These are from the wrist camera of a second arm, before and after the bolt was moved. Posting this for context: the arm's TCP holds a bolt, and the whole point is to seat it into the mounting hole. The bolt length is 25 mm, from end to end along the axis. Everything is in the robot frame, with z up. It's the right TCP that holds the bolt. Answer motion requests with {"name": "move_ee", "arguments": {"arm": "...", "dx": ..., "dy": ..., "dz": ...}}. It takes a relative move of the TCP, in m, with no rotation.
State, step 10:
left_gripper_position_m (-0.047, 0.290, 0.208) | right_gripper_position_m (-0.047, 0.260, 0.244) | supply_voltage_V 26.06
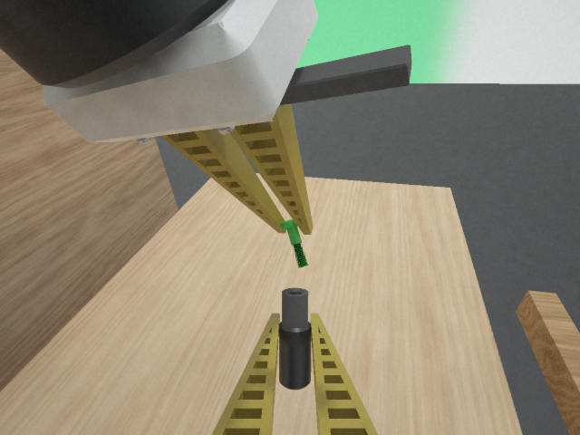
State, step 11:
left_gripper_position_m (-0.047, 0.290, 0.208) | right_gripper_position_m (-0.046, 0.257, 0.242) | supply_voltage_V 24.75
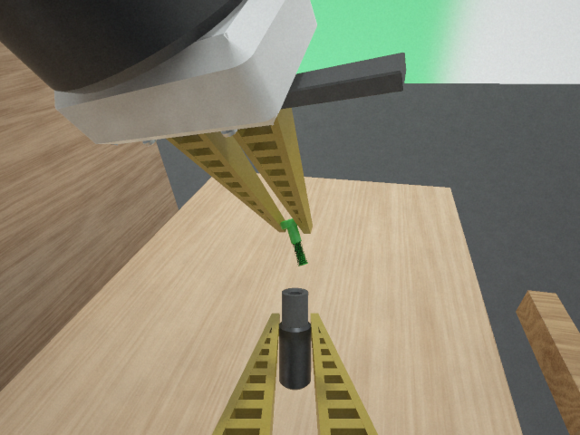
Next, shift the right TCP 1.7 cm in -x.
{"name": "move_ee", "arguments": {"arm": "right", "dx": -0.017, "dy": 0.000, "dz": 0.000}}
